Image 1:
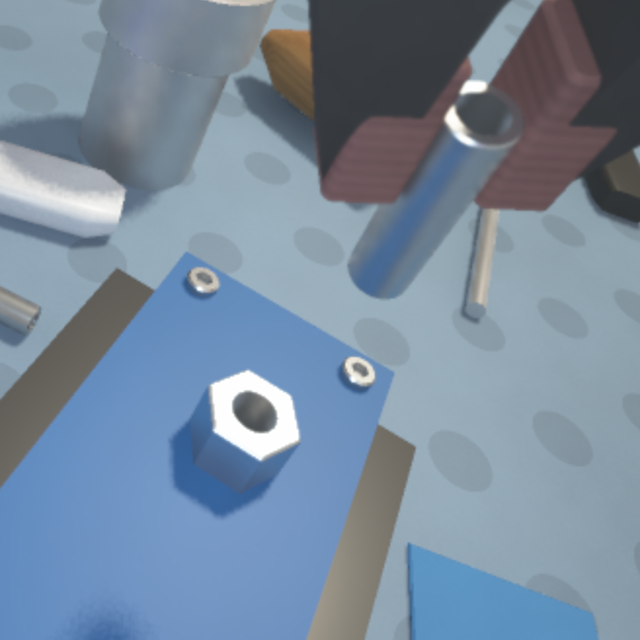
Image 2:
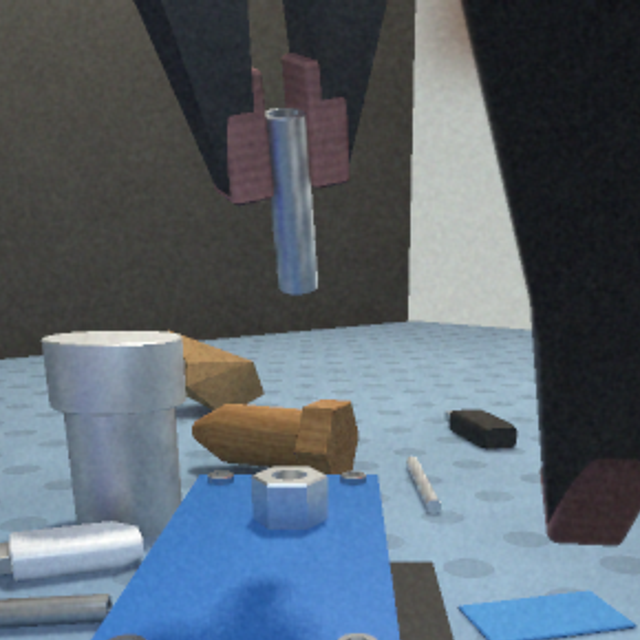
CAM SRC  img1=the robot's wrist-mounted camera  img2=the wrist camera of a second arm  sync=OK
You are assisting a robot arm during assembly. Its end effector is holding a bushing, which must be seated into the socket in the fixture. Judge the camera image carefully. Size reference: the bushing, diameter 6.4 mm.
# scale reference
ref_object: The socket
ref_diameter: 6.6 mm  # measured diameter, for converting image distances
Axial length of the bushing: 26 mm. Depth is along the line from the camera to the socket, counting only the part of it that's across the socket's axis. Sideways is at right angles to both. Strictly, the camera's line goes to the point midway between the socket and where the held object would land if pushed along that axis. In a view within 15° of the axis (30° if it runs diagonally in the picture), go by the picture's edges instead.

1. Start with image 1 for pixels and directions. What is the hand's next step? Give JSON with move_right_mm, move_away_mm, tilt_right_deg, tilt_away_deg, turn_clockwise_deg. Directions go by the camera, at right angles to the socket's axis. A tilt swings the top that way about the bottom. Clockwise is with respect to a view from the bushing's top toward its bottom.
{"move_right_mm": -3.0, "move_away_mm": 4.4, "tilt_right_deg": 1, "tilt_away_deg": 21, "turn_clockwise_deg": 0}
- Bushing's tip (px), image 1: [379, 270]
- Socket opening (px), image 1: [254, 411]
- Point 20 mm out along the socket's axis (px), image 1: [316, 313]
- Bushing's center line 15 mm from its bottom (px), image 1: [432, 189]
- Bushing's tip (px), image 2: [298, 286]
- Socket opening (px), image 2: [289, 474]
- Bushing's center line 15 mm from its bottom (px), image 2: [290, 190]
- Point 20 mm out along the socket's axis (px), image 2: [286, 363]
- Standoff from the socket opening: 33.0 mm
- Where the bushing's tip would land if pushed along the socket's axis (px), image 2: [302, 481]
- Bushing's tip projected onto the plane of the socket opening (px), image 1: [260, 447]
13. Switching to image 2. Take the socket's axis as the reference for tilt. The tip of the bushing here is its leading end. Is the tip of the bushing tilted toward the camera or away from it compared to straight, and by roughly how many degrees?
Away from the camera, 21°
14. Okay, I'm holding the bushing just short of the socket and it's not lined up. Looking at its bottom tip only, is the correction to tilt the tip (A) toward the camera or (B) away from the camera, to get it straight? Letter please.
A
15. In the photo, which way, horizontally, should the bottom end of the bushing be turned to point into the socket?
Left
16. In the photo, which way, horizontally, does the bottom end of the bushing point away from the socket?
Right
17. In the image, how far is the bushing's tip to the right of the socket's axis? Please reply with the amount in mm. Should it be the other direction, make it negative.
2.3
